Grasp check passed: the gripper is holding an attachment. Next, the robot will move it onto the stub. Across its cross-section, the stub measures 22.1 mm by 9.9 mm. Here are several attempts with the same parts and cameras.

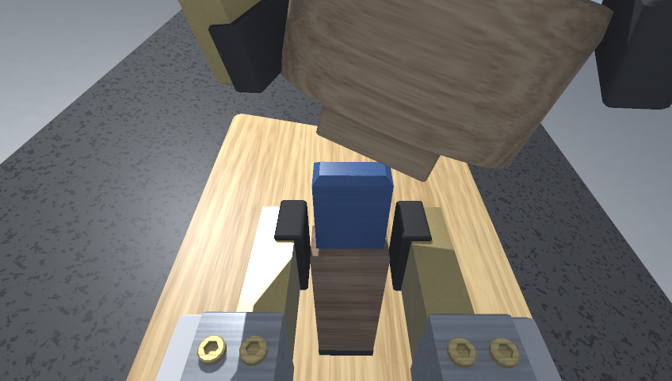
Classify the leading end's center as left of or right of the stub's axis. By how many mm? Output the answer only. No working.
Right, 6.2 mm
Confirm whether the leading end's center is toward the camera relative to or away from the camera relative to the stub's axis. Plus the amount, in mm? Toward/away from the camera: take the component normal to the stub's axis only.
Toward, 1.5 mm
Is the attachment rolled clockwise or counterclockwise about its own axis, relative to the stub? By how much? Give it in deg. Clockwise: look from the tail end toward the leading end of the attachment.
Clockwise, 22.3°
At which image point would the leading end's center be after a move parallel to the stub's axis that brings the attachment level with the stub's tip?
(374, 173)

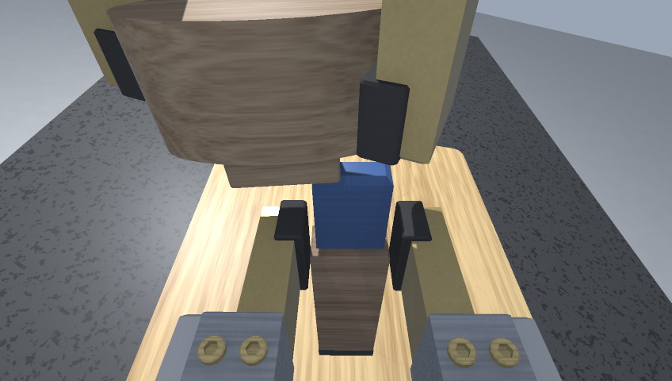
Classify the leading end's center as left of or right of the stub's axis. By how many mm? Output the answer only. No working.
Left, 17.9 mm
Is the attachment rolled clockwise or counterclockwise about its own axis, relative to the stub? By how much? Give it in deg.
Counterclockwise, 4.0°
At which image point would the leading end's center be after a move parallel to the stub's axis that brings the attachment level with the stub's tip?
(287, 169)

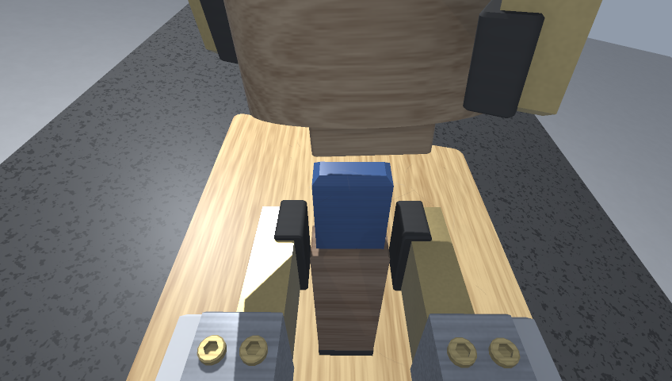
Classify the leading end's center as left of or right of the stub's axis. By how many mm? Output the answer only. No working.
Right, 4.0 mm
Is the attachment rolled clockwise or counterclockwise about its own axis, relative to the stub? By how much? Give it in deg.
Clockwise, 0.5°
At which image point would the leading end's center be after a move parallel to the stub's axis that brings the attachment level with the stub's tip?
(366, 168)

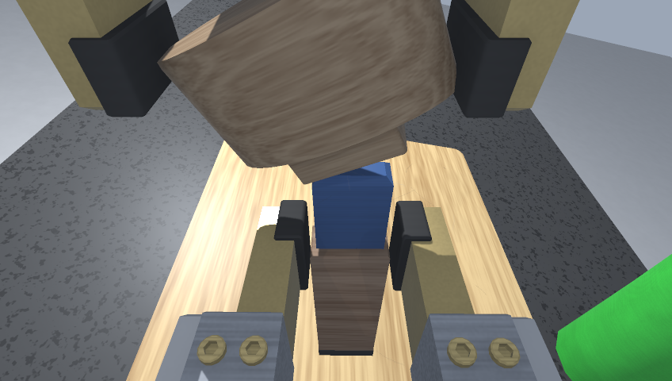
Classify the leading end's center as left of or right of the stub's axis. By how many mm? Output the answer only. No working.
0.0 mm
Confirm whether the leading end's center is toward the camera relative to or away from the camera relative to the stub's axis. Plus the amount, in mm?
Toward, 0.2 mm
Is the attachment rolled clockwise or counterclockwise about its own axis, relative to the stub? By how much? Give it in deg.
Clockwise, 3.9°
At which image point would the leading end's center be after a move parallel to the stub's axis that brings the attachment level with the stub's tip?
(352, 168)

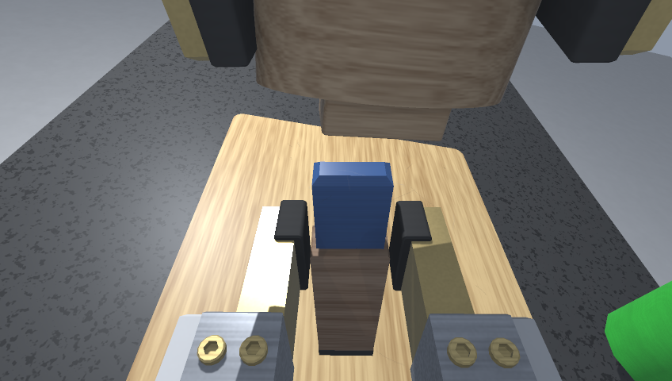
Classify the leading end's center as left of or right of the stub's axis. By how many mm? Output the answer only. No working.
Right, 5.7 mm
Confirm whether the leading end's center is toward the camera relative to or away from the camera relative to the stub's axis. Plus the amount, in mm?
Away, 0.7 mm
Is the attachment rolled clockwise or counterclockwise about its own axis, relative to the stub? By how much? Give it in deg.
Counterclockwise, 5.3°
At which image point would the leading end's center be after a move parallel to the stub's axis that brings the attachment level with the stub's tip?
(373, 168)

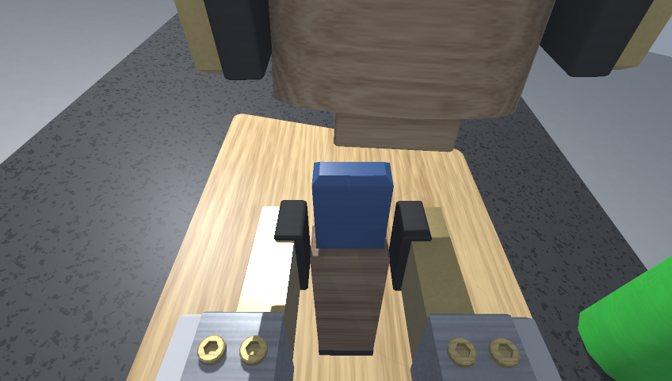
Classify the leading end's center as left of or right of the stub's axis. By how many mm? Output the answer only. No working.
Right, 9.0 mm
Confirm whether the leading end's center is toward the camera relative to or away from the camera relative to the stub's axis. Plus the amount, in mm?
Away, 1.3 mm
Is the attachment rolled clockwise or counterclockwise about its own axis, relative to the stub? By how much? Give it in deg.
0.0°
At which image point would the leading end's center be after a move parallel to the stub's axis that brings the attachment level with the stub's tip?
(385, 168)

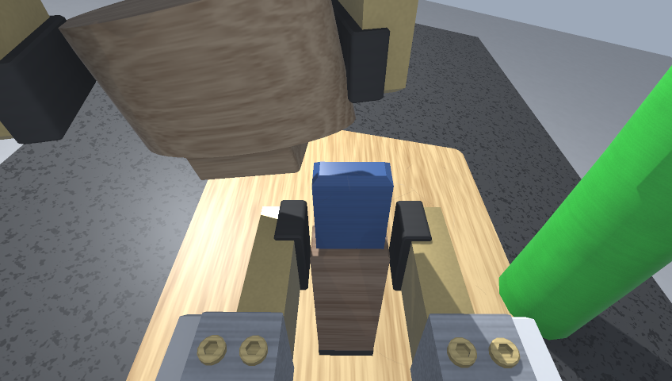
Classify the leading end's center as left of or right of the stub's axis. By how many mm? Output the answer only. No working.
Left, 25.8 mm
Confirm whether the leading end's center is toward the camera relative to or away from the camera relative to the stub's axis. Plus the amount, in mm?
Away, 4.2 mm
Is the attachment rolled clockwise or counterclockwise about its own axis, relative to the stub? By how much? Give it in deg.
Clockwise, 7.1°
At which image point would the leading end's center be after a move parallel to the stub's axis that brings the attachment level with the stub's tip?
(258, 166)

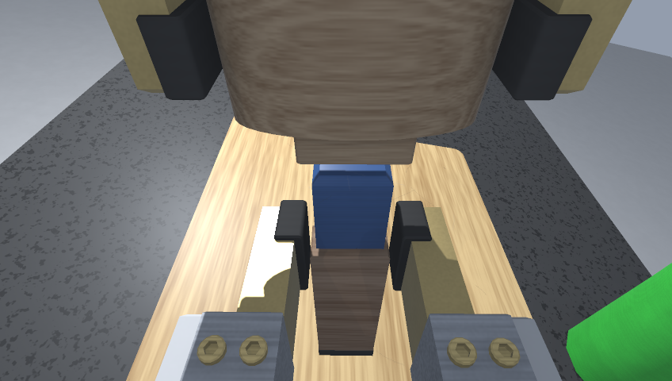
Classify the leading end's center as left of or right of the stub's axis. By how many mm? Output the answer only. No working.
0.0 mm
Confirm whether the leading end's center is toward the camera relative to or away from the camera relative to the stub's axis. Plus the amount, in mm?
0.0 mm
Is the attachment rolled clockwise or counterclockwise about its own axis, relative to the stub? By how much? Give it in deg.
0.0°
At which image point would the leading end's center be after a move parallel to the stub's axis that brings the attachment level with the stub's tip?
(352, 168)
